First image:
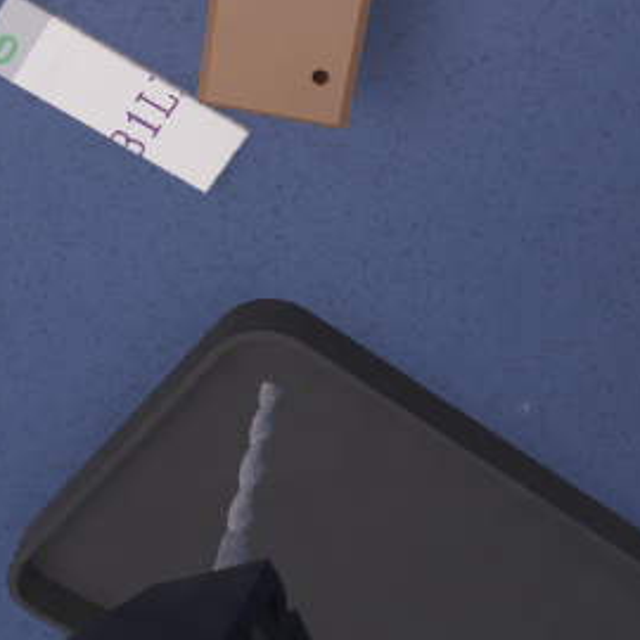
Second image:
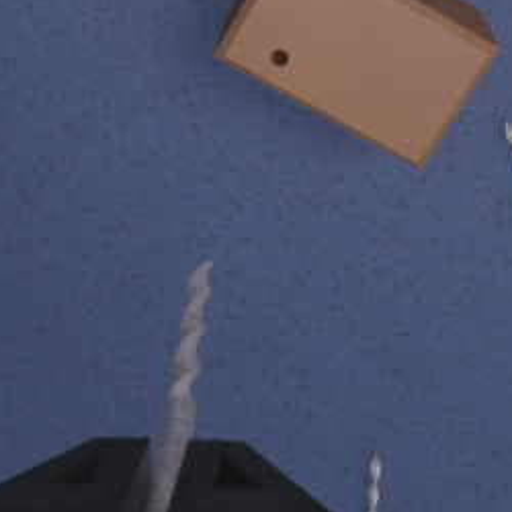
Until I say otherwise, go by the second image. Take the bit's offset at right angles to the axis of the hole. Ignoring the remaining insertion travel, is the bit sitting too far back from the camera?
Yes.
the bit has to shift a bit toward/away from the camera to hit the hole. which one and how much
toward, 1.3 mm
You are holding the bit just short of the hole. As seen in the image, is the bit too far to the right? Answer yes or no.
No
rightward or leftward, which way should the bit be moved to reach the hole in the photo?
rightward
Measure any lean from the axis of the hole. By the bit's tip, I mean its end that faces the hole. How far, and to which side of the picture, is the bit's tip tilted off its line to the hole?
2° to the left
